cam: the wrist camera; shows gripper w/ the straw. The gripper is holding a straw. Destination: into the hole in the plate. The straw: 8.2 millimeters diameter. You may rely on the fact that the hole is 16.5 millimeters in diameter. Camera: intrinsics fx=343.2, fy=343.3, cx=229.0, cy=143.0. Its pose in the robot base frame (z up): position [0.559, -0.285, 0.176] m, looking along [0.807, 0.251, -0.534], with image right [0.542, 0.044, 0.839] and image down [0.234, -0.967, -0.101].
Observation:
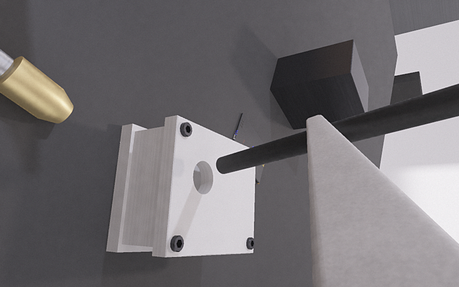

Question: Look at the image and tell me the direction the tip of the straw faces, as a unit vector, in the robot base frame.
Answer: [0.29, -0.06, -0.95]
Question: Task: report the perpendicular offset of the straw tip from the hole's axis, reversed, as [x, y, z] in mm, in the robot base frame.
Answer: [2.5, -4.7, 0.0]
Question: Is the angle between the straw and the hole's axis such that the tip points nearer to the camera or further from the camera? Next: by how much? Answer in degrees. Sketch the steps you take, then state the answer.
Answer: If it were straight, the straw would be seen about 56° from end-on
It's seen about 41° from end-on
Its back end leans 56 - 41 = 15° nearer to the camera, so its tip points further from the camera
Answer: further, 15 degrees
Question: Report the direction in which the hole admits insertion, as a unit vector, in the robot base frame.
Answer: [0.00, 0.00, -1.00]
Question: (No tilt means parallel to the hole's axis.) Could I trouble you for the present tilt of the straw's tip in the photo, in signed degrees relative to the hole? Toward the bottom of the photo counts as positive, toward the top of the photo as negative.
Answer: +7°
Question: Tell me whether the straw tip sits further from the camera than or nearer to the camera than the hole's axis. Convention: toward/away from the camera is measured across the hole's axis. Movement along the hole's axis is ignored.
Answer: nearer
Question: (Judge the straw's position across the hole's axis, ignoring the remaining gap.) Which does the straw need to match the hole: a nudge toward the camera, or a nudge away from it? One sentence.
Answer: It needs a nudge away from the camera.
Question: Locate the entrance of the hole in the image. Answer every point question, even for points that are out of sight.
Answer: (203, 177)
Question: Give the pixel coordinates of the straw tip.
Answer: (222, 165)
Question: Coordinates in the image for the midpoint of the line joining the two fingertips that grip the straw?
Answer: (318, 133)
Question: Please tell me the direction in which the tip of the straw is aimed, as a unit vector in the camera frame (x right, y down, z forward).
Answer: [-0.64, 0.22, 0.73]
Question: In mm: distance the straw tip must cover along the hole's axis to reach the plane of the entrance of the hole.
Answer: 12.8 mm
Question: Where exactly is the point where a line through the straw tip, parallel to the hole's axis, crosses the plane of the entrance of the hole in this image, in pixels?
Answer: (201, 167)
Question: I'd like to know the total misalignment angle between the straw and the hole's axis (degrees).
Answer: 17 degrees
